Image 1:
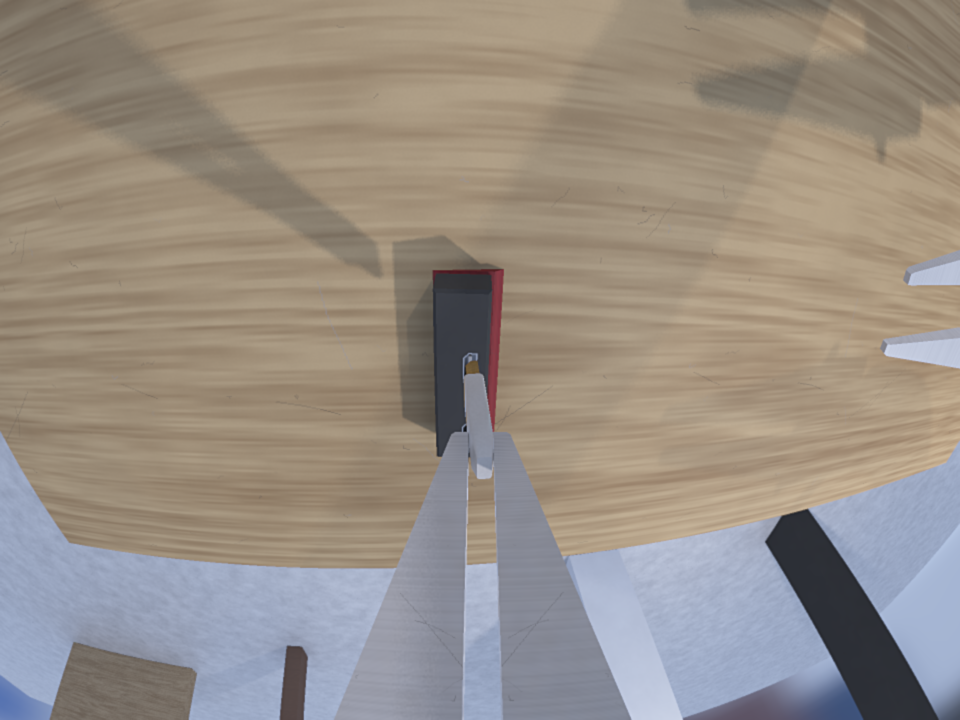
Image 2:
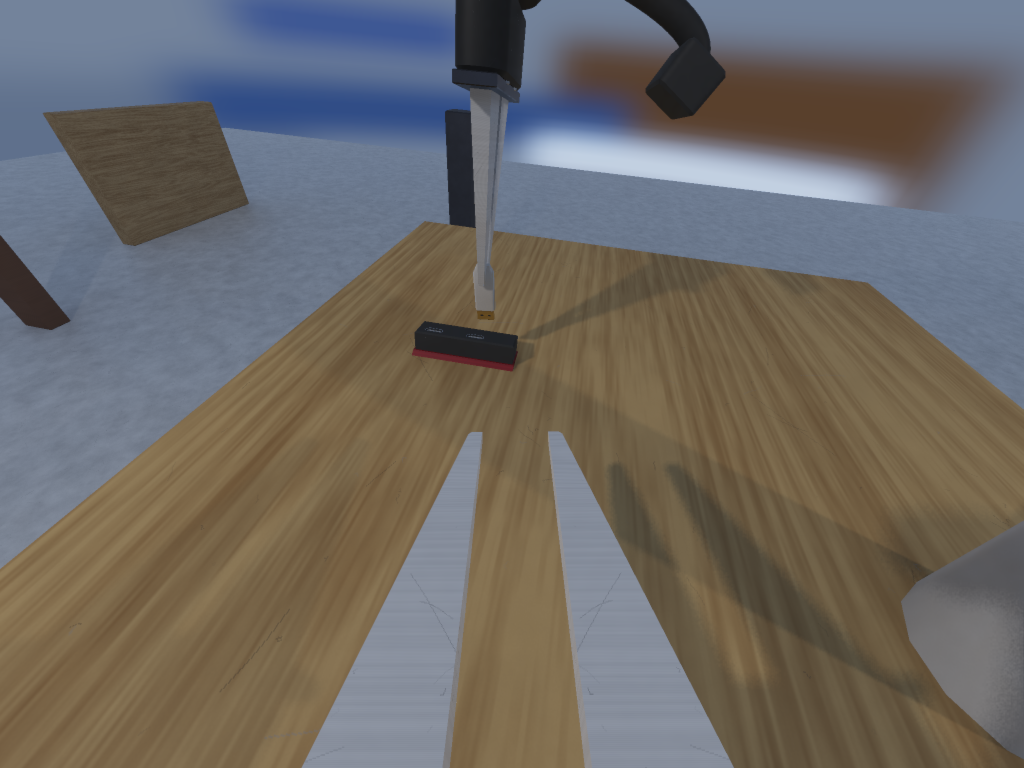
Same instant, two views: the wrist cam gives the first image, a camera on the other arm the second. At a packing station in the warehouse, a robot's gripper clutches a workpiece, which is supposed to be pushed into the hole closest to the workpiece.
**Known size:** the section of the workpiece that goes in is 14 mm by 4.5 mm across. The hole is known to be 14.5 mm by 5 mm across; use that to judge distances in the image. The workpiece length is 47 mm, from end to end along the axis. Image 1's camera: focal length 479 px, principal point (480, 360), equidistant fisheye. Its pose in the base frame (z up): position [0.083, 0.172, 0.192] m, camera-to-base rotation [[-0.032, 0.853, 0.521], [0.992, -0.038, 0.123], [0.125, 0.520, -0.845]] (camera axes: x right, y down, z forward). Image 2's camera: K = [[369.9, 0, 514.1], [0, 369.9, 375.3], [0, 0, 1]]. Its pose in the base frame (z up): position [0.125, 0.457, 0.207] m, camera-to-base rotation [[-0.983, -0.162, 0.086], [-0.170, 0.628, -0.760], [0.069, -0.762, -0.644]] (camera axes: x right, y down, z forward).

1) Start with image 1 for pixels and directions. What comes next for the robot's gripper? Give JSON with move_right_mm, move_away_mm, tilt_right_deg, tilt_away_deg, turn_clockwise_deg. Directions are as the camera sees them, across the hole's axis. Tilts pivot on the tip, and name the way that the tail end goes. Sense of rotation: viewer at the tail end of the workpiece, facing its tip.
{"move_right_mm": -0.7, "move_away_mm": 9.2, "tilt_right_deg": -6, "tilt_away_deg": -5, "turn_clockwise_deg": 2}
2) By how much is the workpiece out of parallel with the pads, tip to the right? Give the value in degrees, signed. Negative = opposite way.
-5.4
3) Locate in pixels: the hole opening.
(469, 368)
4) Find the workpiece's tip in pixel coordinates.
(471, 375)
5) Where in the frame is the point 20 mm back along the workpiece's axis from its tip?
(476, 409)
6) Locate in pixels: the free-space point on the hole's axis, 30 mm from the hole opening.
(468, 411)
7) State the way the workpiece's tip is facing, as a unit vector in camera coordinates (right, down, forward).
[-0.10, -0.59, 0.80]
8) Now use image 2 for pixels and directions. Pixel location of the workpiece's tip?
(486, 318)
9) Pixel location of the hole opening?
(475, 336)
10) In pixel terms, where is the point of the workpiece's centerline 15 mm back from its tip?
(485, 302)
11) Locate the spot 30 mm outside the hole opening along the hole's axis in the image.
(476, 304)
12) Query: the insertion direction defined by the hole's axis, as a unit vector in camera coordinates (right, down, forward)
[-0.09, 0.83, 0.55]
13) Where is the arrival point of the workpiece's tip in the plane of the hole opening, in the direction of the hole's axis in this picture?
(485, 338)
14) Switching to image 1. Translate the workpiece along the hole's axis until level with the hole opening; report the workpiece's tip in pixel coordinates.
(472, 350)
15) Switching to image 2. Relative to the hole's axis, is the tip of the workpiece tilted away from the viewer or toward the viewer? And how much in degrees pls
Away, 4.5°
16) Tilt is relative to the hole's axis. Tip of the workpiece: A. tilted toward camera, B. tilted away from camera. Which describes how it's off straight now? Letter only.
B
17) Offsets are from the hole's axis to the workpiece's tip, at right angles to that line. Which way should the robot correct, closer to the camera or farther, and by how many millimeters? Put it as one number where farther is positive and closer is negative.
+2.7 mm
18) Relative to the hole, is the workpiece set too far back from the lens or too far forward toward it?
Too far forward toward the lens, 2.7 mm.
